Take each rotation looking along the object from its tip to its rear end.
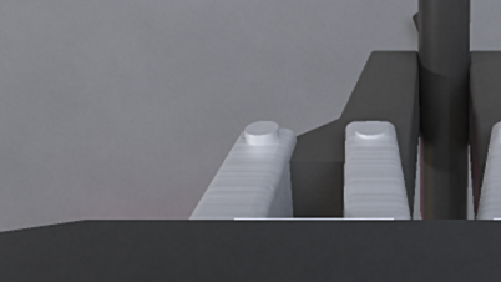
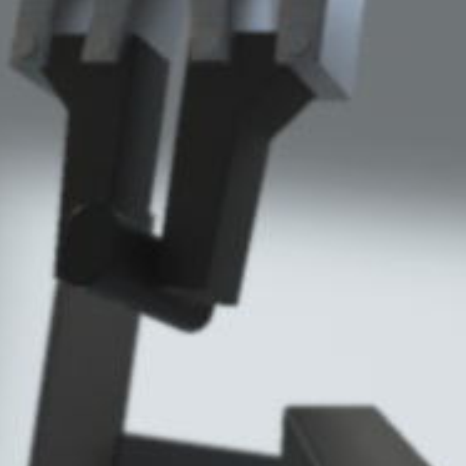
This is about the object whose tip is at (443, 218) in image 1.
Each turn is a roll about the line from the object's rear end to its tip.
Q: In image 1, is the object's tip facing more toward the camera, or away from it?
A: Away

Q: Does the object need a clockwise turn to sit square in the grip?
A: No

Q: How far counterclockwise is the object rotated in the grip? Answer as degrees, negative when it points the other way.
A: -9
